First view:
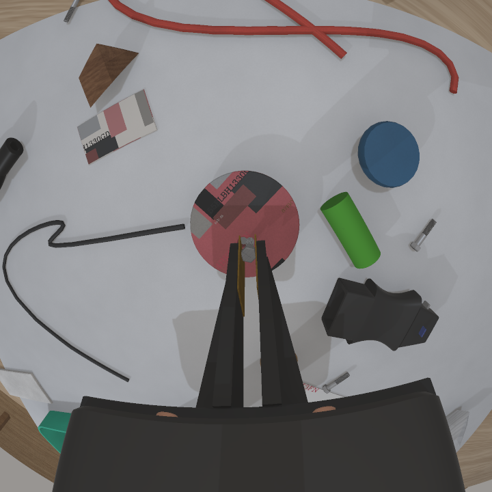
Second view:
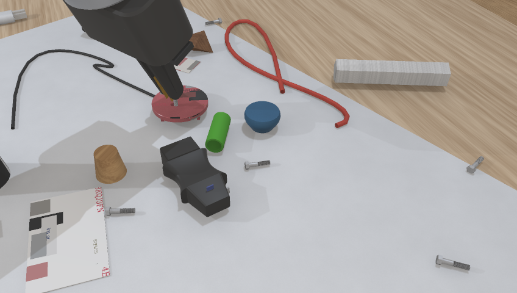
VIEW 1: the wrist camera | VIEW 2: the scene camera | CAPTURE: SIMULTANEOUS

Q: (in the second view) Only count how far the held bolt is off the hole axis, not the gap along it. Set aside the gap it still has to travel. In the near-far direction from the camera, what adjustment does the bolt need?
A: Move it farther from the camera.

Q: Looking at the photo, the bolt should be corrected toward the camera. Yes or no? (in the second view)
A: No

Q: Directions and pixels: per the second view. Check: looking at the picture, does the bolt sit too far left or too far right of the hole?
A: Too far right

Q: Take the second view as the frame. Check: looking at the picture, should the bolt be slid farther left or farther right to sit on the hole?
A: Farther left

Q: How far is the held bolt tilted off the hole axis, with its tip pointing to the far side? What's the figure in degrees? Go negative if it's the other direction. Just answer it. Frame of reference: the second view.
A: 0
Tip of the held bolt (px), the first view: (250, 241)
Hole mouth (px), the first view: (243, 242)
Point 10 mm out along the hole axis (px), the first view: (241, 248)
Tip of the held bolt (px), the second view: (176, 105)
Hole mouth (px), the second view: (173, 104)
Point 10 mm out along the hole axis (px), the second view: (171, 95)
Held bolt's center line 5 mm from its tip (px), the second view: (175, 100)
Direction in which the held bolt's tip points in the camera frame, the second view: [-0.01, 0.74, 0.67]
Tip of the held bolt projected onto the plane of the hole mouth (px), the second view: (176, 105)
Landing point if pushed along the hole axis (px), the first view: (250, 240)

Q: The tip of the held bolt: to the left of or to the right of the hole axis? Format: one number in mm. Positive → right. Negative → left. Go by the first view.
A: 3.4

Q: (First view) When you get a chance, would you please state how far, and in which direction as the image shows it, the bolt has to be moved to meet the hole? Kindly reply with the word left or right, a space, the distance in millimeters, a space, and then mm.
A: left 3.4 mm
